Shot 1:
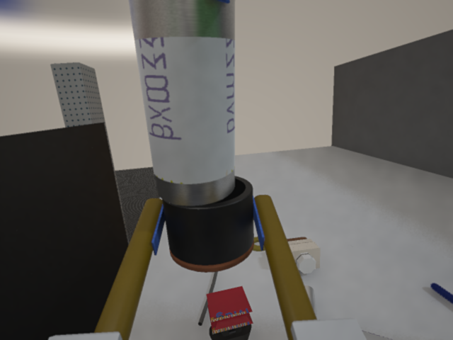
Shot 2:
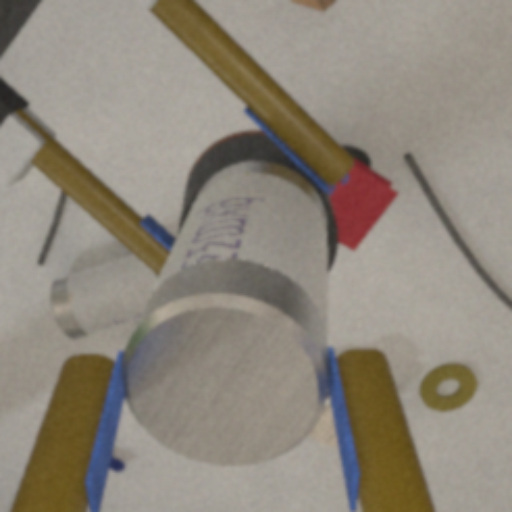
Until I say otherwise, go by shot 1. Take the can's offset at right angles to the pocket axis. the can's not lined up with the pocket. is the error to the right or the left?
to the left
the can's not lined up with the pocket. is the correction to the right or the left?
to the right
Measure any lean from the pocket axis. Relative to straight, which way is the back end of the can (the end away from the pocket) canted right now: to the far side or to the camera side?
Camera side
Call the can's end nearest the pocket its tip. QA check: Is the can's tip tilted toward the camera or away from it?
The tip is tilted 7° away from the camera.
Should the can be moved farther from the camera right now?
Yes
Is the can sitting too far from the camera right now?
No
